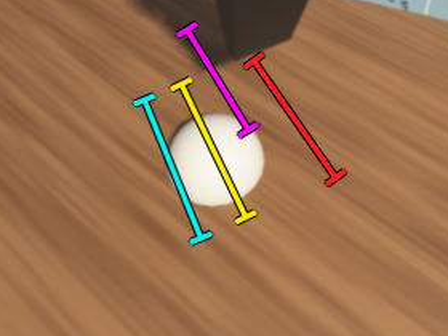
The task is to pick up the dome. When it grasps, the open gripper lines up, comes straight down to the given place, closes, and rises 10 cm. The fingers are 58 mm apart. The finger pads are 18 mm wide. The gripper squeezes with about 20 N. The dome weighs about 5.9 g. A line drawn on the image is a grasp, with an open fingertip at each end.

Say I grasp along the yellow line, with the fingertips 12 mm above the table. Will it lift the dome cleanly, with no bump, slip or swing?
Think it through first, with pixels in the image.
Open fingertips: (181, 84) and (245, 217)
Way in: clear.
The fingers overlap it by 5 mm from their tips.
They meet a corner or a slope.
That's too steep for friction to hold.
Answer: No.
